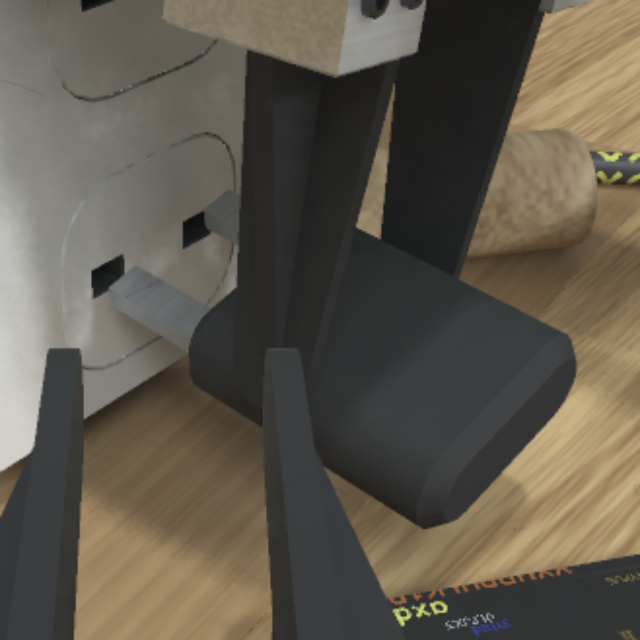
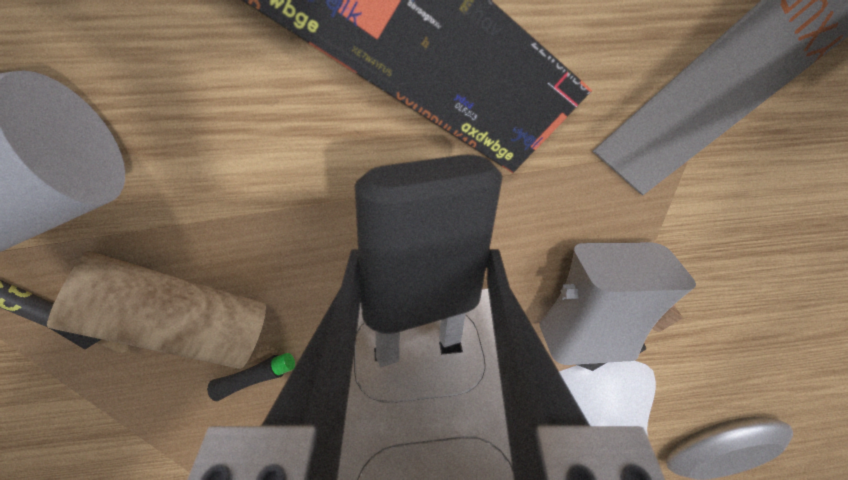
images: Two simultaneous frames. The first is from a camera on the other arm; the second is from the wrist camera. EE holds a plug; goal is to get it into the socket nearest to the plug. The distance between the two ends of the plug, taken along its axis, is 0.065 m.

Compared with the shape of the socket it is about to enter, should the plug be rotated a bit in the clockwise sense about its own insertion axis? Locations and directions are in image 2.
Yes
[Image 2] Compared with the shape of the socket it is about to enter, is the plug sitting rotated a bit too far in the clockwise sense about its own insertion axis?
No
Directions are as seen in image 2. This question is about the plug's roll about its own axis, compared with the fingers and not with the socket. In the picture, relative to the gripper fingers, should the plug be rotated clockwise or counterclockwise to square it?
It should be rotated clockwise.
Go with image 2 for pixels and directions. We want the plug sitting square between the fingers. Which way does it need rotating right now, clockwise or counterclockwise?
It needs rotating clockwise, by 23°.
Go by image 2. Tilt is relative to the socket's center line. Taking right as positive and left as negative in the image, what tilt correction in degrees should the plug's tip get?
2°
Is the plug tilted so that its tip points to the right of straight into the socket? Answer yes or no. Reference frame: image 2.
no
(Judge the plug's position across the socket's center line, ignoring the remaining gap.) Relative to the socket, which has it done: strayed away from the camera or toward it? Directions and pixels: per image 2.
toward
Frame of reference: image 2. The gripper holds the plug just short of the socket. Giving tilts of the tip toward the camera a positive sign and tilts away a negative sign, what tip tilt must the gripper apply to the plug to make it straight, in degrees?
-6°
